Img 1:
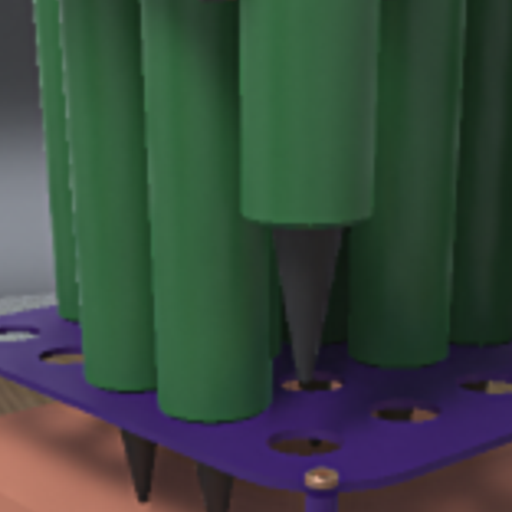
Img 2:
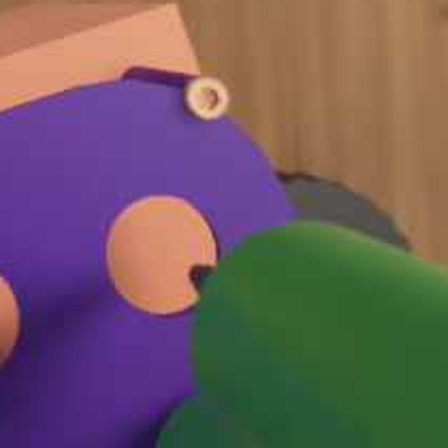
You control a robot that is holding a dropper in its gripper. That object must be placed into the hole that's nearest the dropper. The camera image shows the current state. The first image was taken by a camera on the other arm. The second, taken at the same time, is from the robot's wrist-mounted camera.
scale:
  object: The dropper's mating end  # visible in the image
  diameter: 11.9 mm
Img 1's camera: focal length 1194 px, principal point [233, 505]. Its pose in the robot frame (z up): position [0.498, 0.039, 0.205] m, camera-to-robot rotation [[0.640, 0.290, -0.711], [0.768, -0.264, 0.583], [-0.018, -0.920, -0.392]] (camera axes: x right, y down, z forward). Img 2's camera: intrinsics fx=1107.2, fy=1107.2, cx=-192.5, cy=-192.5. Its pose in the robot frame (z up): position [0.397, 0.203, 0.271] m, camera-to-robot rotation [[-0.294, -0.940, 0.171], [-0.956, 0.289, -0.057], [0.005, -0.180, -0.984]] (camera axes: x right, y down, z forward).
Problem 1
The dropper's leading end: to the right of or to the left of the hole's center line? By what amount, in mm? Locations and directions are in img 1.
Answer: 0.0 mm
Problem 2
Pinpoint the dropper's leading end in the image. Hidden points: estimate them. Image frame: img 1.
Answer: [305, 379]
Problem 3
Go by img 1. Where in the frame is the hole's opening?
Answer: [305, 441]
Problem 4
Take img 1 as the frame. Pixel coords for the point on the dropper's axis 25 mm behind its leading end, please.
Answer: [307, 228]
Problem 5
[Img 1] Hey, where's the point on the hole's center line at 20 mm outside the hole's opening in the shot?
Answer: [305, 327]
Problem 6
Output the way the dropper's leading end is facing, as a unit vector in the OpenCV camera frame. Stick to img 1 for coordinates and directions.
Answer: [0.01, 0.92, 0.39]
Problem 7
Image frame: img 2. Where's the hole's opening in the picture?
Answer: [164, 256]
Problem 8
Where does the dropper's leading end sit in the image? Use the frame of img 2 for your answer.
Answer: [199, 275]
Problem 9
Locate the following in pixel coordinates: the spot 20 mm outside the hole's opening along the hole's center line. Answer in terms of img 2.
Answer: [228, 300]
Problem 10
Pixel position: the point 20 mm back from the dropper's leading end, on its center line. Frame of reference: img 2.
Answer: [277, 327]
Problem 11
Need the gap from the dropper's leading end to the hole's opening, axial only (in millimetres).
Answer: 11.2
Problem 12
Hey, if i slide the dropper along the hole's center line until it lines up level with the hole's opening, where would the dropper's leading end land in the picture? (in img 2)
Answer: [165, 253]
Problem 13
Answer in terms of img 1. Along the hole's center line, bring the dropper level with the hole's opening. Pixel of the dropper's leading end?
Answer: [305, 442]
